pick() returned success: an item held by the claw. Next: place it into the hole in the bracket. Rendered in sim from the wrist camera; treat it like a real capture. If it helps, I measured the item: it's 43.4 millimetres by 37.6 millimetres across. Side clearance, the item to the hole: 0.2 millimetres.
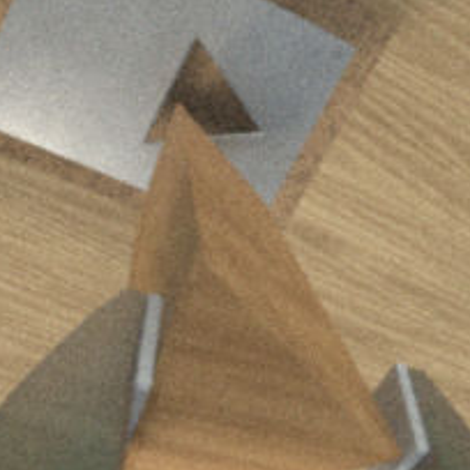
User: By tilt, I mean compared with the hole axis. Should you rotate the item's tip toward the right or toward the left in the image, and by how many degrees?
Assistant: Toward the right, 2°
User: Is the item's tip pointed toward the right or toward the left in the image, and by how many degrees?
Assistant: Toward the left, 2°
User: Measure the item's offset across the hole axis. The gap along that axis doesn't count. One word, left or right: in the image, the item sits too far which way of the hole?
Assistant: left
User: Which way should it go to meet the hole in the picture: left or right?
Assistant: Right
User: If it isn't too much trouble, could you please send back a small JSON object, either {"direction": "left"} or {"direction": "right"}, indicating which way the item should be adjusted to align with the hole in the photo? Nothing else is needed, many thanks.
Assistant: {"direction": "right"}
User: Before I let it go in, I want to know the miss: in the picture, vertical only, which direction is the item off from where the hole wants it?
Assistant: Down
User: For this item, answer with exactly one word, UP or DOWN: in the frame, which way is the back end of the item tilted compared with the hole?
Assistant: UP
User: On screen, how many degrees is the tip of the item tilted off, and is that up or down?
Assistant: 2°, down
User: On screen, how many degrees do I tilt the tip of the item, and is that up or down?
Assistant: 2°, up
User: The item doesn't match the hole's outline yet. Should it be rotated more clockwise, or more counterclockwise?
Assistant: It should be rotated more clockwise.
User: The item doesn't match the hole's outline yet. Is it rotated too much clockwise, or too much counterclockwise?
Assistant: It's rotated too much counterclockwise.
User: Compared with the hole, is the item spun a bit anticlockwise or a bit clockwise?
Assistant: anticlockwise
